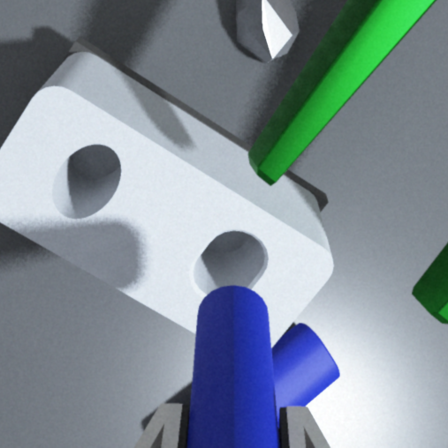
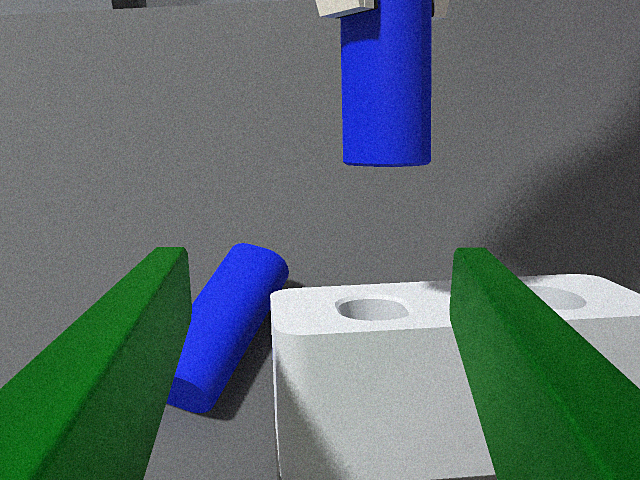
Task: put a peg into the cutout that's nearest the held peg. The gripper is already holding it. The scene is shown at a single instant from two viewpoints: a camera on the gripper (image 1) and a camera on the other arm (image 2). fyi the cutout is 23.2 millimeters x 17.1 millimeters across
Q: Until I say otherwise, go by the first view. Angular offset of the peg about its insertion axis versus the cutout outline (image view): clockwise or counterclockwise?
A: counterclockwise
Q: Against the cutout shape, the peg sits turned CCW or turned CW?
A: CCW
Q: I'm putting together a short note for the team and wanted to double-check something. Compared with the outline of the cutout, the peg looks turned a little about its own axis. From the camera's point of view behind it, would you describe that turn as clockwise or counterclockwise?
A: Counterclockwise
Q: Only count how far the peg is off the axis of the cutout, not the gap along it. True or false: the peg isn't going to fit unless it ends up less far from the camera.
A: False
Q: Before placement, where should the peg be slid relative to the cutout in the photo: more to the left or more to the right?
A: It should be slid more to the left.
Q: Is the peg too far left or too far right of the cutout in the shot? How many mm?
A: Right, 1 mm
